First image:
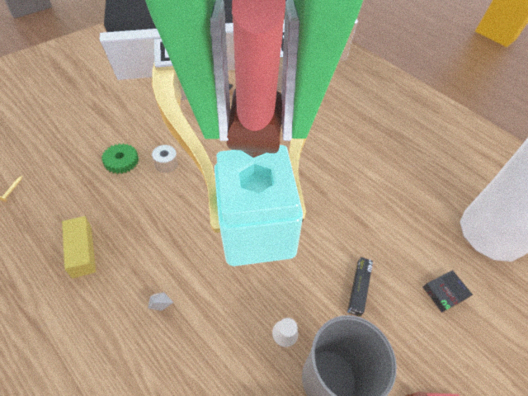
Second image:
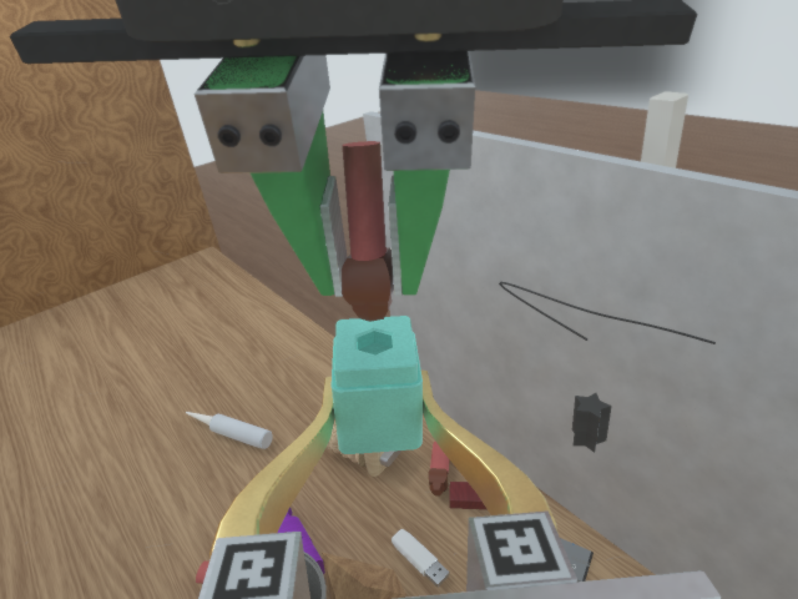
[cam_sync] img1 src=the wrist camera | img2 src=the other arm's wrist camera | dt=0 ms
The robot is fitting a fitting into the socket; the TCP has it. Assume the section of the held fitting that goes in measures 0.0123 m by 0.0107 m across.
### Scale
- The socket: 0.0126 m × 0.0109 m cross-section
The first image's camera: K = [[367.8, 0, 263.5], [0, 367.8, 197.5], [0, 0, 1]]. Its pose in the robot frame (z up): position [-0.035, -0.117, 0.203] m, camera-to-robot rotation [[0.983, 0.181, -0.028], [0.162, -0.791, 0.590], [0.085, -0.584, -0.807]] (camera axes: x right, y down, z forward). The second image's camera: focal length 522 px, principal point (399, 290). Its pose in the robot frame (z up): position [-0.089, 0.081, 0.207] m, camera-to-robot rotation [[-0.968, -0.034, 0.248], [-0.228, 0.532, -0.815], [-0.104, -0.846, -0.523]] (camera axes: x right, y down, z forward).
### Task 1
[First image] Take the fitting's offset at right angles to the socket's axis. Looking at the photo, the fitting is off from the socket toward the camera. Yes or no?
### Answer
No

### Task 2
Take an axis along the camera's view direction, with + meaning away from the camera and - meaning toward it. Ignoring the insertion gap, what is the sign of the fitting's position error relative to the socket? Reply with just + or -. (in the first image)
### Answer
+

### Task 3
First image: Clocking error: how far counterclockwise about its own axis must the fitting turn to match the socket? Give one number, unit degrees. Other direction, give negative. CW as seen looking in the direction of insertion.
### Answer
+12

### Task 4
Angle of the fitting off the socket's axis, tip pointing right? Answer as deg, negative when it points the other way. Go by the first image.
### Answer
-2

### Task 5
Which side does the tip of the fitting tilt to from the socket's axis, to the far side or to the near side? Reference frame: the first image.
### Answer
Far side

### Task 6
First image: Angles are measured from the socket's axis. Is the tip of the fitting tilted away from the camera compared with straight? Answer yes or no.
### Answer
yes
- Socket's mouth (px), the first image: (256, 176)
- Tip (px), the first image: (254, 146)
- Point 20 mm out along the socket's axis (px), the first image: (255, 132)
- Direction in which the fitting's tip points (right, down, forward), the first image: [-0.04, 0.41, 0.91]
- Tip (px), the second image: (373, 316)
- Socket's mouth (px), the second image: (374, 340)
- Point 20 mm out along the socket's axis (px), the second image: (371, 285)
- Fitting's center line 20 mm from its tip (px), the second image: (368, 250)
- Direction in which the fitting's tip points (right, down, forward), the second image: [0.04, 0.94, 0.34]
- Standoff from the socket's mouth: 11 mm
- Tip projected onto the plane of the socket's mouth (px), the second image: (374, 346)
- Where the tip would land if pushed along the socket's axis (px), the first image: (255, 169)
